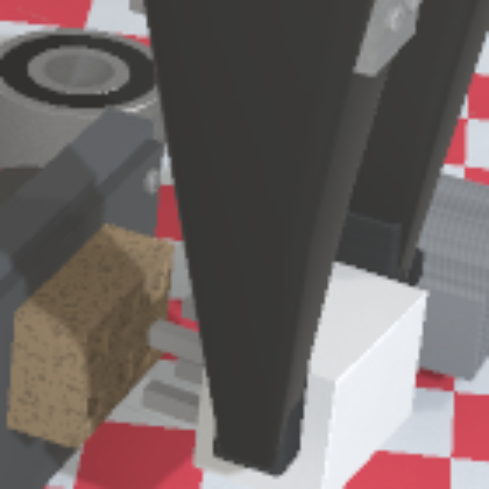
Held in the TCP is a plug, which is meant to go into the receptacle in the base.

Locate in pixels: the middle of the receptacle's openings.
[127, 344]
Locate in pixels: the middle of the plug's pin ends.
[183, 333]
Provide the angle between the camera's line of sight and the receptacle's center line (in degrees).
71
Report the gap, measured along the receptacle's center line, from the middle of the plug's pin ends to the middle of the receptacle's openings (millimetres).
12.1
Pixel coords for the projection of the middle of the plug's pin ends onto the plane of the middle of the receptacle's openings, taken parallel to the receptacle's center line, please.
[121, 314]
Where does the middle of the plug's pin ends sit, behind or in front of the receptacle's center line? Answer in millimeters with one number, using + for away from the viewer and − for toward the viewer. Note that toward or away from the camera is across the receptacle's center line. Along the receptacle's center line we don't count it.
-7.8
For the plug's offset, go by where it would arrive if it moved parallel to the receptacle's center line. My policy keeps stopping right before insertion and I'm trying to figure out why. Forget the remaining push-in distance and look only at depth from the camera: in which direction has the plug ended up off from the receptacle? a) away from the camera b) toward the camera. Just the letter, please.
b
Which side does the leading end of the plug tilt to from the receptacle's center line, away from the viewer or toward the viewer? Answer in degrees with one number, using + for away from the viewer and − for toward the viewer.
+3
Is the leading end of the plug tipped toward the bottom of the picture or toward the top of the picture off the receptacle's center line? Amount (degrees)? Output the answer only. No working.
2 deg up
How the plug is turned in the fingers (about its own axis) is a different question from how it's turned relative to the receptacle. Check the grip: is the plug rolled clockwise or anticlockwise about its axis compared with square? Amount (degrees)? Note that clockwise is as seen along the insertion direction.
2 deg clockwise
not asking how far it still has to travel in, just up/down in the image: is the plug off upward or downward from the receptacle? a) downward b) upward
b
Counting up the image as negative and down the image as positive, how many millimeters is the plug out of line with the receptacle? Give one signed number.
-4.7 mm
